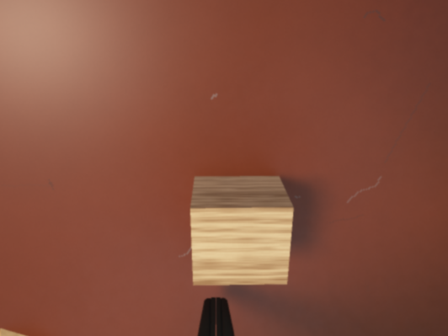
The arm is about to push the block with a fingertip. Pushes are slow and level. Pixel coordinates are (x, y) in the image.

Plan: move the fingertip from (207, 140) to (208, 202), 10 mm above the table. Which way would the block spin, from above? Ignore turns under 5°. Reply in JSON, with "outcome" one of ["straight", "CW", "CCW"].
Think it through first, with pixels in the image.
In the image, it goes mostly down.
The center of mass is at (238, 227). Projected to the push's height, it's at (237, 222).
The push's line passes left of the center of mass.
Pushing down, left of the center of mass, turns it counterclockwise.
Answer: {"outcome": "CCW"}
